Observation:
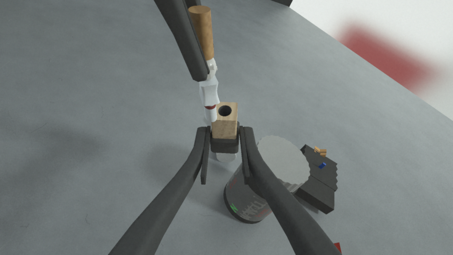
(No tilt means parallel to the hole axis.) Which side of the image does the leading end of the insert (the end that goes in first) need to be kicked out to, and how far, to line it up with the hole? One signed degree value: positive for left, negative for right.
2°
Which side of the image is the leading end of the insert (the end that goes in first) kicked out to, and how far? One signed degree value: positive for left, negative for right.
-2°
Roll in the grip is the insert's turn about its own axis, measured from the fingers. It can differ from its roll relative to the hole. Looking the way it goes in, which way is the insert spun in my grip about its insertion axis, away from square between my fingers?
Counterclockwise
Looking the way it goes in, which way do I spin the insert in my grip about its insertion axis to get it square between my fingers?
Clockwise
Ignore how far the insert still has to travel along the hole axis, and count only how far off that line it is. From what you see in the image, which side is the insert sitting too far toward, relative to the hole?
The left
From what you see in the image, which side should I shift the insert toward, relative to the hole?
The right
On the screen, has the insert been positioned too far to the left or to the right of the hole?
It has been positioned too far to the left.
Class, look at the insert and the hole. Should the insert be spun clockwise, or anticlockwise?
clockwise
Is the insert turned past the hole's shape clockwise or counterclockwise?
counterclockwise
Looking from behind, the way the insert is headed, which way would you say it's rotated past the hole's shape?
Counterclockwise.
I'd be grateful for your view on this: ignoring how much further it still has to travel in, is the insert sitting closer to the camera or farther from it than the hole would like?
closer
